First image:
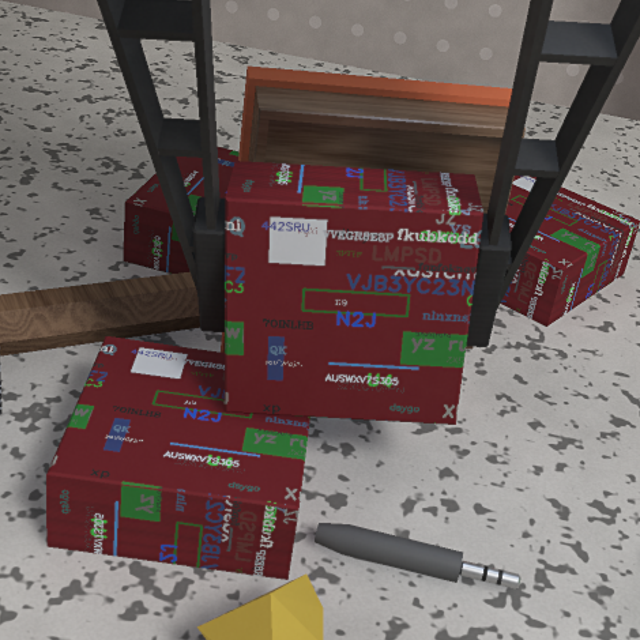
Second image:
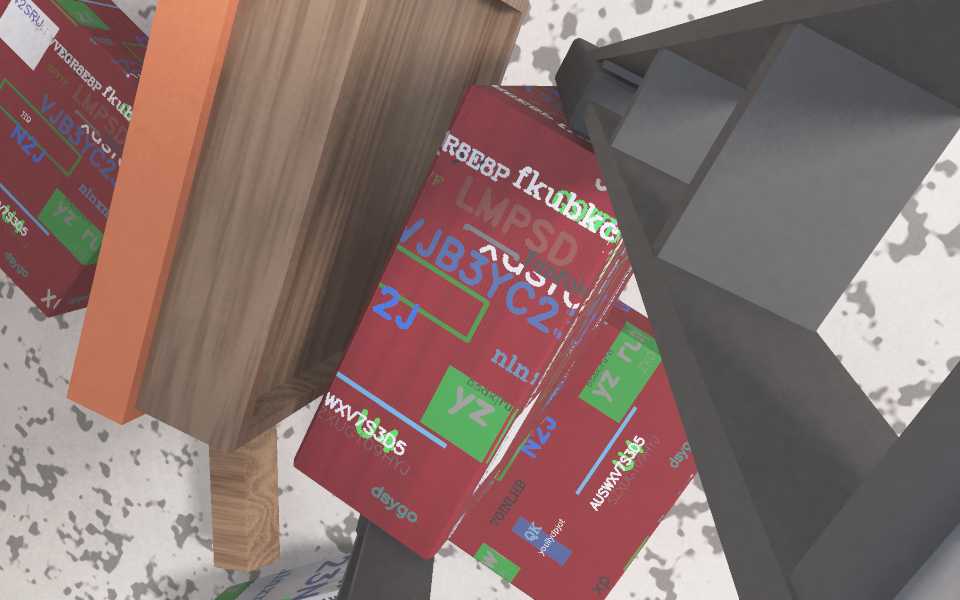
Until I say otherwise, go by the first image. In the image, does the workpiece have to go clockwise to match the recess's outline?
Yes.

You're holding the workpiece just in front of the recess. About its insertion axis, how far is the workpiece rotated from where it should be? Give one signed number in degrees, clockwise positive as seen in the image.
-4.4°

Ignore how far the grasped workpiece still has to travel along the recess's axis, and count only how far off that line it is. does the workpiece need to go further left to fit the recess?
no

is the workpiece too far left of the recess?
yes

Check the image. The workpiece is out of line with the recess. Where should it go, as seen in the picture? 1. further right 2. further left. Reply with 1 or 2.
1

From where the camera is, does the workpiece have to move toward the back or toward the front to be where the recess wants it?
front

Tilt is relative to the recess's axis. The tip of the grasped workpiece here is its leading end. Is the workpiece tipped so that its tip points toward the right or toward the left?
Its tip points toward the right.

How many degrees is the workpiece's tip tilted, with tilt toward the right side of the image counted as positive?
6.8°

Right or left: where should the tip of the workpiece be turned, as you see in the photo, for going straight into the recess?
left

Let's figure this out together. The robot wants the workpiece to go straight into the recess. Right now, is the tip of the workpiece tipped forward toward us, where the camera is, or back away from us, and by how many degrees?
Back away from us, 5.7 degrees.
